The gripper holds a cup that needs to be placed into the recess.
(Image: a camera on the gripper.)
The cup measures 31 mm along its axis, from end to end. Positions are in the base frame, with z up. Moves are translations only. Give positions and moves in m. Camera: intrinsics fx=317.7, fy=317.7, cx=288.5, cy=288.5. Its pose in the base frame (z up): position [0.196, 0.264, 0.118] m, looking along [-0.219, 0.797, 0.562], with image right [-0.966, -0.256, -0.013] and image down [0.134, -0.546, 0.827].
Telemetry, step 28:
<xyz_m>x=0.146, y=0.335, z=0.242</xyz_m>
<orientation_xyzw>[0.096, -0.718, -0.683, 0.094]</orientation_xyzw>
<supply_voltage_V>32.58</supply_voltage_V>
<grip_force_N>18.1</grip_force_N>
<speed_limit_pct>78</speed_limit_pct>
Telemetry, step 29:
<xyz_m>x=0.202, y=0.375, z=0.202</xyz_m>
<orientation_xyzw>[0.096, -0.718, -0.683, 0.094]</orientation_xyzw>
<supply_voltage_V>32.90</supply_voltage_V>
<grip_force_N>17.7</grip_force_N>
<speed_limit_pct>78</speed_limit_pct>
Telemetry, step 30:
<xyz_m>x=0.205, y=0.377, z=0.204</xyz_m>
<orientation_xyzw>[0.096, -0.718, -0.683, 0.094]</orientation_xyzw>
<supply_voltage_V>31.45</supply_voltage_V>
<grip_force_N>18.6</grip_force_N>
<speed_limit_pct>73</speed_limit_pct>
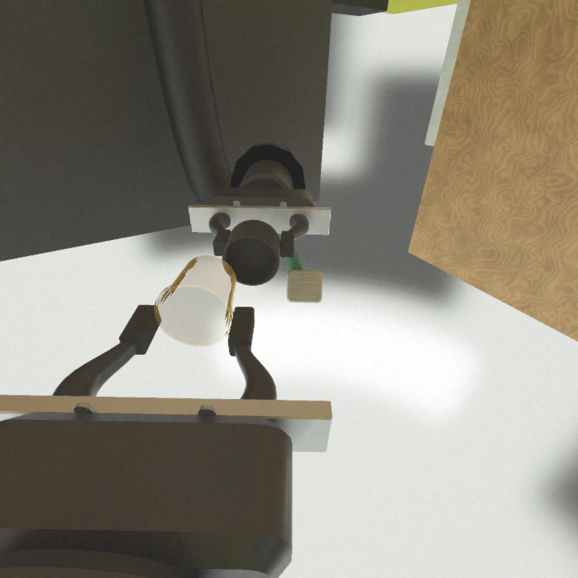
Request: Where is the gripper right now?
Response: x=0.205, y=0.377, z=0.204

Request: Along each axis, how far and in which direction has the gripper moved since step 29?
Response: x=0.003, y=0.002, z=0.002
